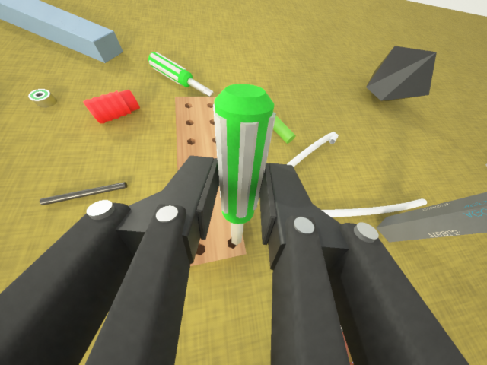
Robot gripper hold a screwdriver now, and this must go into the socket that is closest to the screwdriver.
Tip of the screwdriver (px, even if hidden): [236, 240]
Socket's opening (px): [232, 243]
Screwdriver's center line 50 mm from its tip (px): [239, 192]
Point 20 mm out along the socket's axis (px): [235, 240]
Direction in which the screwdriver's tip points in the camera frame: [-0.06, 0.69, 0.72]
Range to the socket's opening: 12.7 cm

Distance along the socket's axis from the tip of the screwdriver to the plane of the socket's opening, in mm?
Unclear from nearly end-on: probably 4 to 18 mm. A look from the side would help.
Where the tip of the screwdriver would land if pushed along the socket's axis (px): [234, 241]
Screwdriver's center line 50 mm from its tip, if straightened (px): [250, 226]

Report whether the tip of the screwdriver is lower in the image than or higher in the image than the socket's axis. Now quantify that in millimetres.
Higher, 1.0 mm

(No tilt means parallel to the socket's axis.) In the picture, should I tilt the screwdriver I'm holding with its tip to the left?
Yes

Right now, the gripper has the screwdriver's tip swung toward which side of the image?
Right

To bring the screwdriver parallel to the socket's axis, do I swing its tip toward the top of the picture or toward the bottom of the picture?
Up

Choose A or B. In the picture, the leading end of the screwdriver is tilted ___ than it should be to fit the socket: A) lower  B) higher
A
